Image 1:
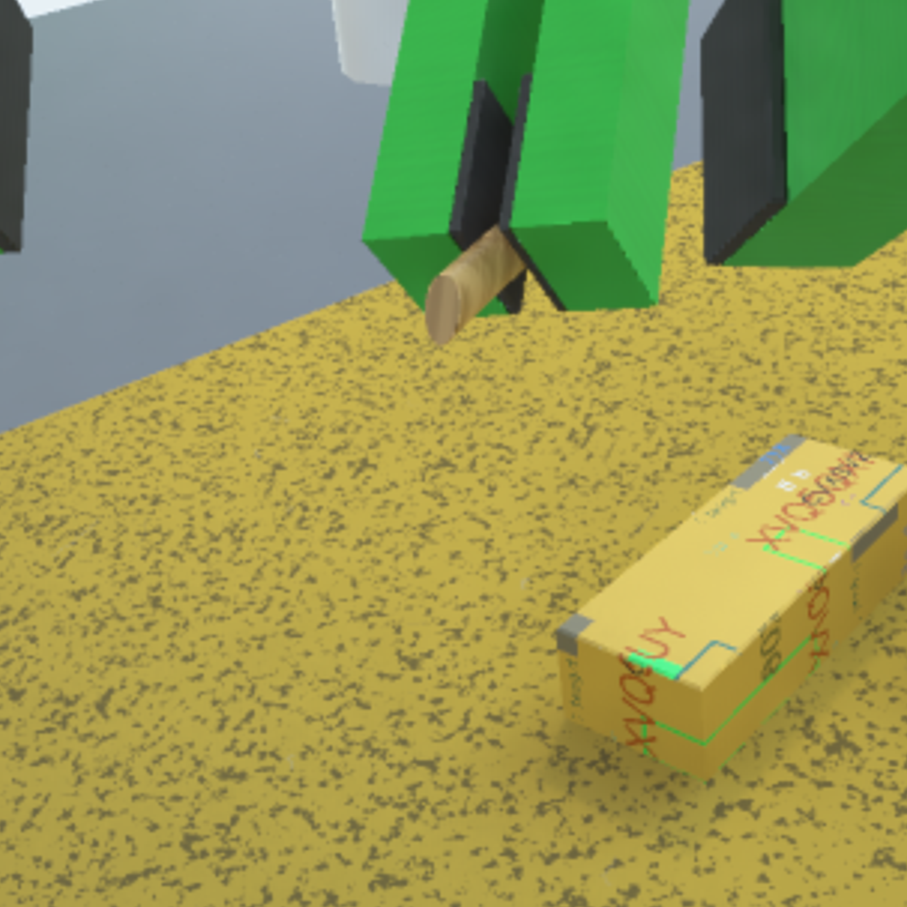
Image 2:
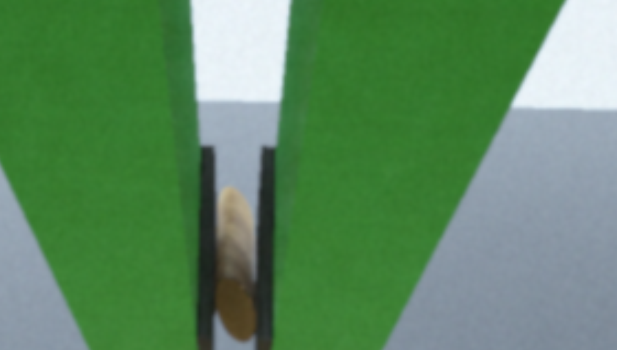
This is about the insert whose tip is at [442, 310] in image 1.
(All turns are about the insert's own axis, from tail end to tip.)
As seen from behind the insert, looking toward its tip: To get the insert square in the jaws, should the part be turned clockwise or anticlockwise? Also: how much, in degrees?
18 degrees clockwise

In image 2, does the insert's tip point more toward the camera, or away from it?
away

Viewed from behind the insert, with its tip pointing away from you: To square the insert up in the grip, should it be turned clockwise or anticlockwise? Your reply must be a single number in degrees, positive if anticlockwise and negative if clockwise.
-18

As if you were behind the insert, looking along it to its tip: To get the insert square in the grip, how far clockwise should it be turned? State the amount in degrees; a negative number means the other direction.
18

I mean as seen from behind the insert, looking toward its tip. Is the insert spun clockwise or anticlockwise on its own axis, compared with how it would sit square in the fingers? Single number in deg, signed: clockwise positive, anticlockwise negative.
-18
